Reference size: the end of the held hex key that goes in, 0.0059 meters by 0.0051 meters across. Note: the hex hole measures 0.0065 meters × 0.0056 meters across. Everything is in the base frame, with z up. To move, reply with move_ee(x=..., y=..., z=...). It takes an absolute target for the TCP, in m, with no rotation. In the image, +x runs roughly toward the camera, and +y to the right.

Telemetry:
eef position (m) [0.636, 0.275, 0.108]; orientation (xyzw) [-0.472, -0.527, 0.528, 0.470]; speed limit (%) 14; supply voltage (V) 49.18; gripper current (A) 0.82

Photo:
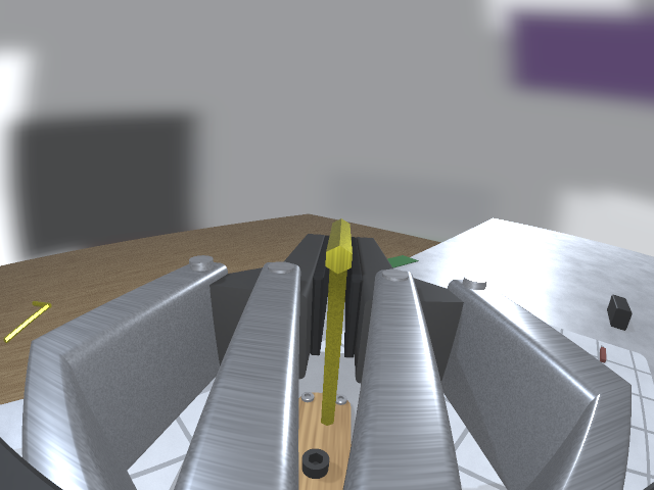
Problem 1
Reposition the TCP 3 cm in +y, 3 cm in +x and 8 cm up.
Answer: move_ee(x=0.666, y=0.305, z=0.188)
